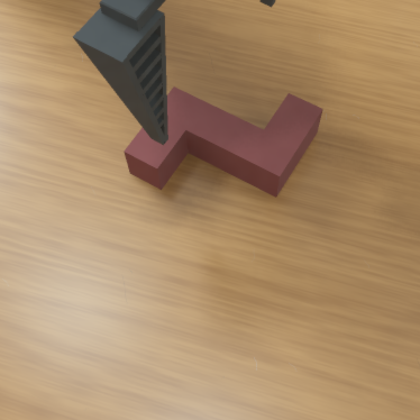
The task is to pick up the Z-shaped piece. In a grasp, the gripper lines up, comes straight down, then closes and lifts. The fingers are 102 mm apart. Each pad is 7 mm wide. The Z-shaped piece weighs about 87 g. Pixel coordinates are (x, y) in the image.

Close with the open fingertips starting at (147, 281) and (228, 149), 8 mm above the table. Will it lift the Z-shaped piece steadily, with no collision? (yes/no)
no
